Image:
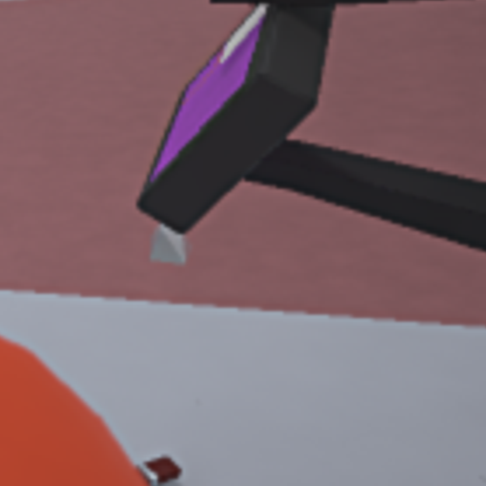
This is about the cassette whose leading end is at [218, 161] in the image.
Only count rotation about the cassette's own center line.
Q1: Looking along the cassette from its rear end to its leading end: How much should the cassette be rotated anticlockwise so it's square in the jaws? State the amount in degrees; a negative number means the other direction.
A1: -31
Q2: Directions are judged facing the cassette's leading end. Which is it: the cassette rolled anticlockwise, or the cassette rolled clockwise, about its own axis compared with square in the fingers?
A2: Clockwise
